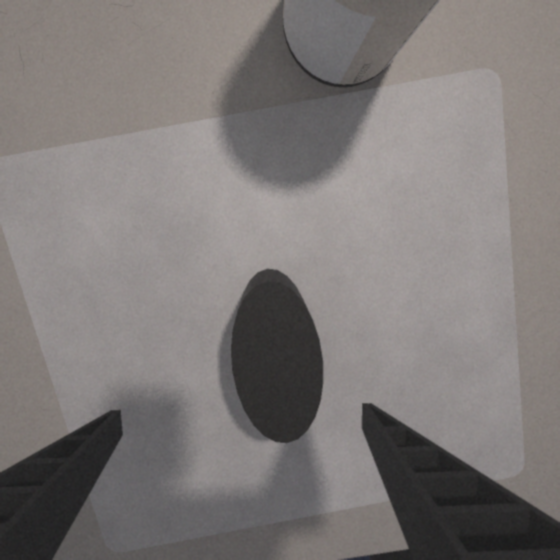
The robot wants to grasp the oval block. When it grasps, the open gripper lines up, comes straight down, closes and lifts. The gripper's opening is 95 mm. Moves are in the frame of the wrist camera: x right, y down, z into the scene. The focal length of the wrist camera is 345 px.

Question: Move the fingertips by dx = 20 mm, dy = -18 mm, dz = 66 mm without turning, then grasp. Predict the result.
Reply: It's held firmly, and lifts cleanly.
